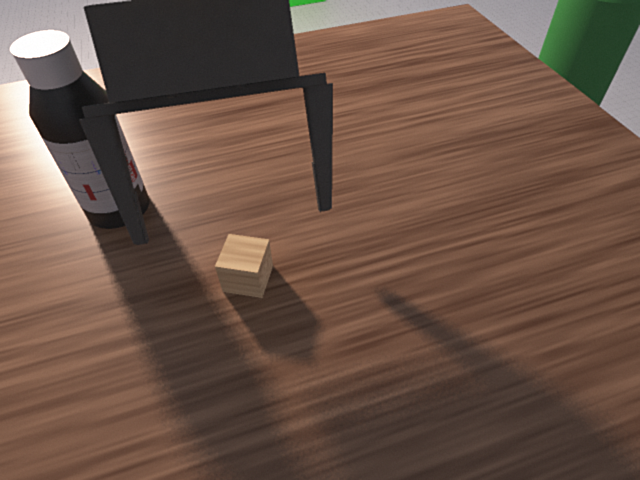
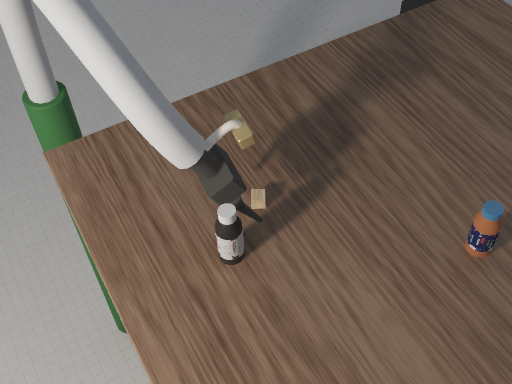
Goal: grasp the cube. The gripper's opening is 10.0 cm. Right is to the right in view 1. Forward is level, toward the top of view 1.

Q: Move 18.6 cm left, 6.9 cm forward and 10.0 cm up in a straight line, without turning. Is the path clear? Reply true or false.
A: false
